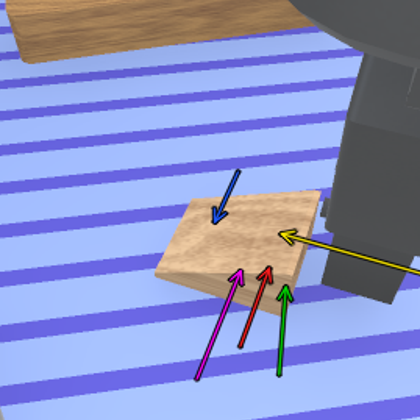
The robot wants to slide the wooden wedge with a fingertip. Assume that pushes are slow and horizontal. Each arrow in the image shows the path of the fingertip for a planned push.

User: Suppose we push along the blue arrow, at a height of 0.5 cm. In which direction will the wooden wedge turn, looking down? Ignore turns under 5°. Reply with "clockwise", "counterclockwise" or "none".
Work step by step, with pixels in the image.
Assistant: The push goes from (238, 171) to (214, 221).
In the image, it goes mostly down.
The center of mass is at (252, 247). Projected to the push's height, it's at (252, 252).
The push's line passes left of the center of mass.
Pushing down, left of the center of mass, turns it counterclockwise.
Answer: counterclockwise
